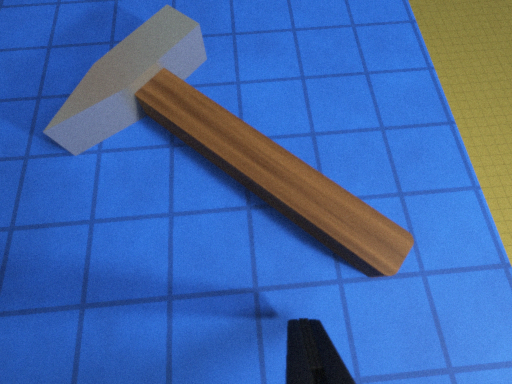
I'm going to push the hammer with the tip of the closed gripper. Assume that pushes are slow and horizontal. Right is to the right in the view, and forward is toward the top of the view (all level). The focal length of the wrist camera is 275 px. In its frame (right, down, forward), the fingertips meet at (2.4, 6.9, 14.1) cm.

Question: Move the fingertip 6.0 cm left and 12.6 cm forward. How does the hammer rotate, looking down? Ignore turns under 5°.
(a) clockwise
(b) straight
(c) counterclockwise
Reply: c
